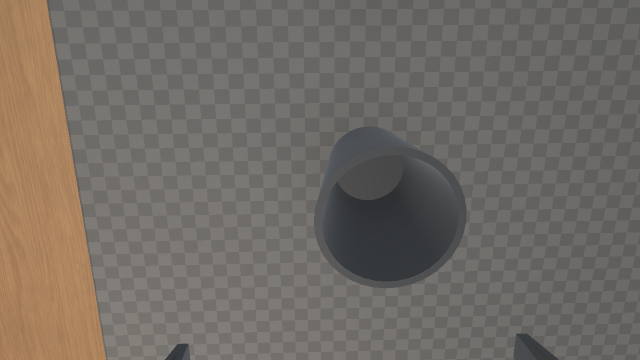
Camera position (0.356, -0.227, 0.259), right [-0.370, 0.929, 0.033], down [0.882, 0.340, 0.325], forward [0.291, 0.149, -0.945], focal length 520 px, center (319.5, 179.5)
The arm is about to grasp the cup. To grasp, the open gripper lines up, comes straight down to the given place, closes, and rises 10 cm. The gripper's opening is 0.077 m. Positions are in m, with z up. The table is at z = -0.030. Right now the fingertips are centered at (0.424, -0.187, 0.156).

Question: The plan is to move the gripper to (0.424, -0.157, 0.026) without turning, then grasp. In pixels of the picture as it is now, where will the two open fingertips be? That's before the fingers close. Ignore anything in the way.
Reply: (306, 199) and (465, 195)

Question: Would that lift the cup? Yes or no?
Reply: Yes

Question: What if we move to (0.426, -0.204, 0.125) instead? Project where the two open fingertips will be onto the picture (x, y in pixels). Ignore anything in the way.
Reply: (155, 271) and (421, 264)
